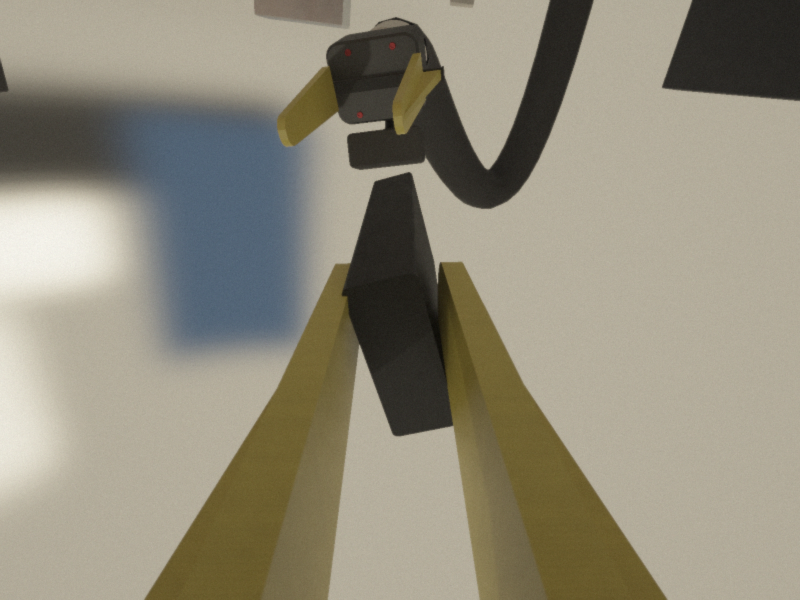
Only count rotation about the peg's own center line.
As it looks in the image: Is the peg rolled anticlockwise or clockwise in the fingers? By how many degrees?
Anticlockwise, 14°
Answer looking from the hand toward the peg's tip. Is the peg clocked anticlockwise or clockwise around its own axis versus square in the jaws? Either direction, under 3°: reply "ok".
Anticlockwise
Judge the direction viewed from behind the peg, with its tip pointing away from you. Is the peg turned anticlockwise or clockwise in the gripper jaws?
Anticlockwise
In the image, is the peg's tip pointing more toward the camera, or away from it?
Away
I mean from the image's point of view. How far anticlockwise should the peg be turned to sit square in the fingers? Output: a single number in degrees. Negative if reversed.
-14
